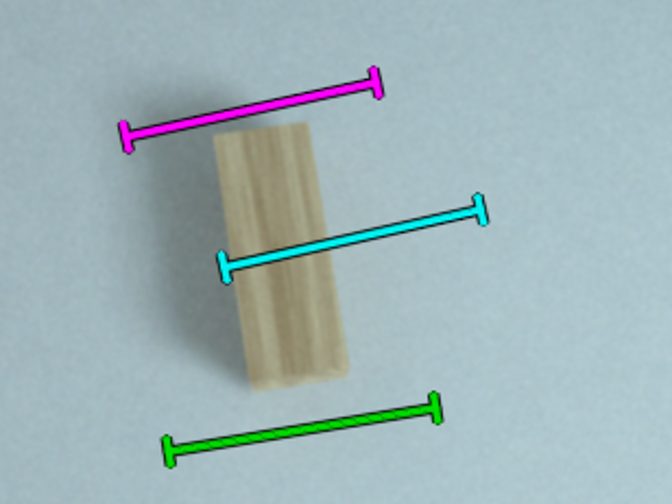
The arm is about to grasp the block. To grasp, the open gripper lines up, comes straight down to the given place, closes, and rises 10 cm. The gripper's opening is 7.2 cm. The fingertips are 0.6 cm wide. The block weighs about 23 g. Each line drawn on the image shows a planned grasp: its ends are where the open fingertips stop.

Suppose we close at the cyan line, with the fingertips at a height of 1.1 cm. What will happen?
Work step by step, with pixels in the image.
Open fingertips: [224, 267] and [480, 209]
Way in: clear.
The fingers overlap it by 1.1 cm from their tips.
Width at the pads: 2.5 cm
Once gripped, the pads press on it head-on.
Weight: about 23 g
Center of mass: [281, 257], 0.1 cm horizontally from the middle of where it's gripped
The pads can hold that.
Answer: It's held firmly, and lifts cleanly.
